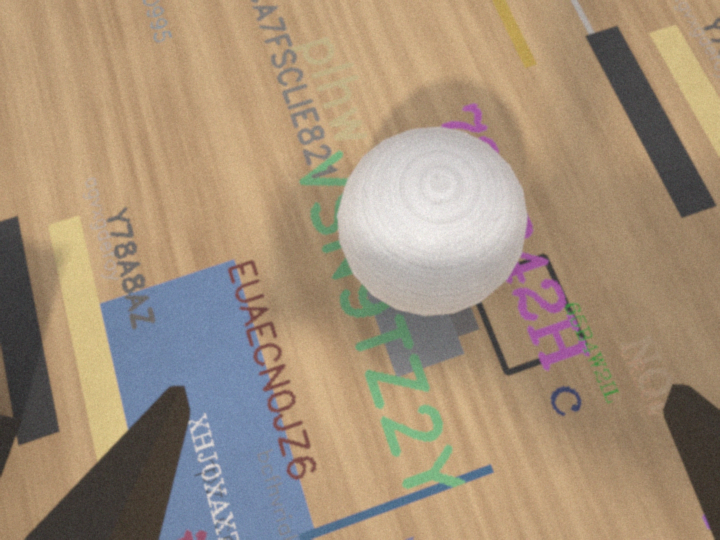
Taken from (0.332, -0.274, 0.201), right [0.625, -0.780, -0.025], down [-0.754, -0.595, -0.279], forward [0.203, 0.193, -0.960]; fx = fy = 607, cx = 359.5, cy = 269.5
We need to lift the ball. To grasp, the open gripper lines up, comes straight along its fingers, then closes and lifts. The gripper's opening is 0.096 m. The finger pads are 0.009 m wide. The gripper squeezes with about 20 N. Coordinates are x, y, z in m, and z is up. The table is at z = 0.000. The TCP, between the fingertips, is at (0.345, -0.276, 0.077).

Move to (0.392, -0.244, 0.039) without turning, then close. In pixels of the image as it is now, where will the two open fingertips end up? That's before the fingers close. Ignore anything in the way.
(257, 208) and (592, 205)

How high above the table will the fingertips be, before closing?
0.039 m

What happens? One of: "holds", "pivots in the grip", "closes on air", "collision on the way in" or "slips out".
holds
